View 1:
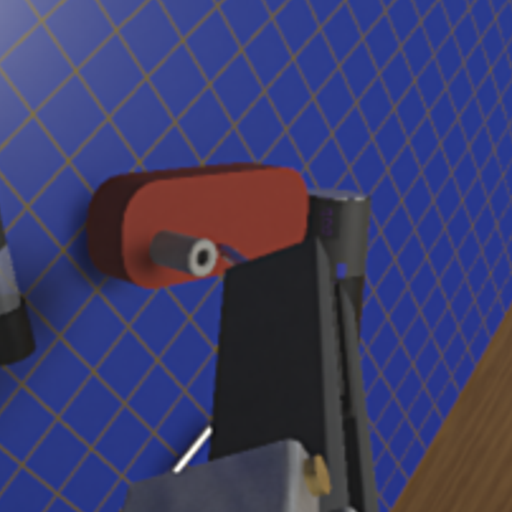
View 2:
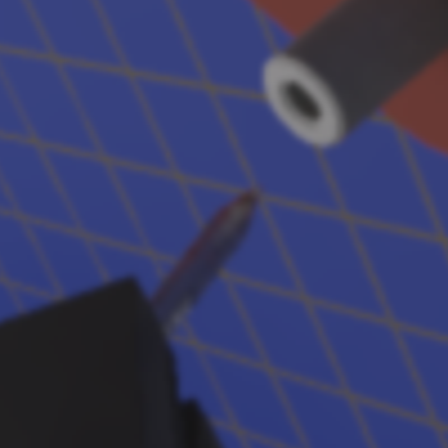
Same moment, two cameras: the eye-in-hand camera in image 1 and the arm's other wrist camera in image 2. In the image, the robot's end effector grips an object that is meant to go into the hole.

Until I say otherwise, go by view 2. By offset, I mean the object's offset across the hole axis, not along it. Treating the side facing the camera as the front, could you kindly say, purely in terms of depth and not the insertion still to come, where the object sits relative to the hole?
Behind it

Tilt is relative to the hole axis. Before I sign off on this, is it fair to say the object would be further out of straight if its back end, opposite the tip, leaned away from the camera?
No

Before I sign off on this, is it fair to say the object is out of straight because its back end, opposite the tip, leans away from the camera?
No

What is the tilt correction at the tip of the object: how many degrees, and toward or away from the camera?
13.2° toward the camera

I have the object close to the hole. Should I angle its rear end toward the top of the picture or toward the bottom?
Top

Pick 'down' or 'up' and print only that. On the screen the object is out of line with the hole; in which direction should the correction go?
up
